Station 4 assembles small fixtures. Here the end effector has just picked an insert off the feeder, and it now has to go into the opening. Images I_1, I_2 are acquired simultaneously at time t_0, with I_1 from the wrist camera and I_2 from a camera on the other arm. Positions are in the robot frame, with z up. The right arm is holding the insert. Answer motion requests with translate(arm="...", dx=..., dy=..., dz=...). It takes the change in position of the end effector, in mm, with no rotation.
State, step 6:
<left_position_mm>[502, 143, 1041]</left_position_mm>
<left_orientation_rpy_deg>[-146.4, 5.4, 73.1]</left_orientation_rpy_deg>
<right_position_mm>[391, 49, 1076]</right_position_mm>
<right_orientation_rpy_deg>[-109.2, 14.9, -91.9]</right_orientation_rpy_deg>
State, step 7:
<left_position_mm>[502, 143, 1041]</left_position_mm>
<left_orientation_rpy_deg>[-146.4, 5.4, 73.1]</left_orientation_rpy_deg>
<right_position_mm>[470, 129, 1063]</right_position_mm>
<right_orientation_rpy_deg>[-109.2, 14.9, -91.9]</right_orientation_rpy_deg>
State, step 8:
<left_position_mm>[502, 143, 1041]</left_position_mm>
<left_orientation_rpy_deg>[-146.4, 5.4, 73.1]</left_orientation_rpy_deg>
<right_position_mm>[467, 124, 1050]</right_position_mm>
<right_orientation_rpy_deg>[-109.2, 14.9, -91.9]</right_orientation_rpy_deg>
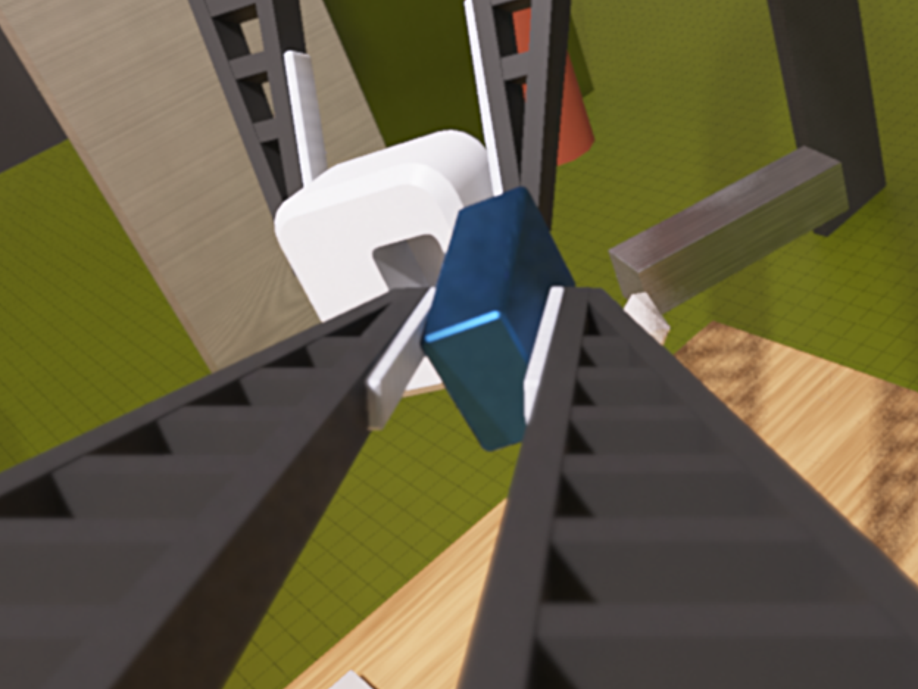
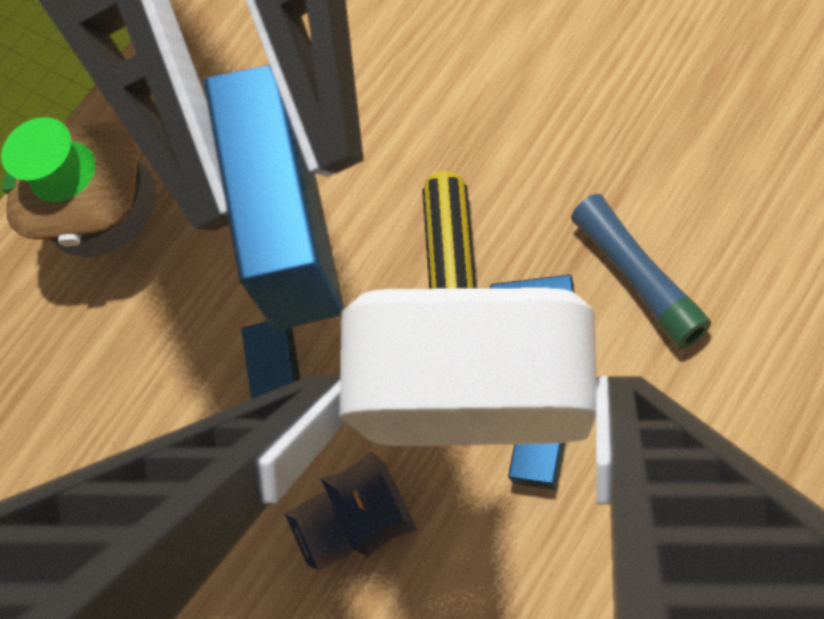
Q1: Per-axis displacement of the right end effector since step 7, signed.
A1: [-3, -5, -13]

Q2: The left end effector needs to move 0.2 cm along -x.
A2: translate(arm="left", dx=-2, dy=0, dz=0)
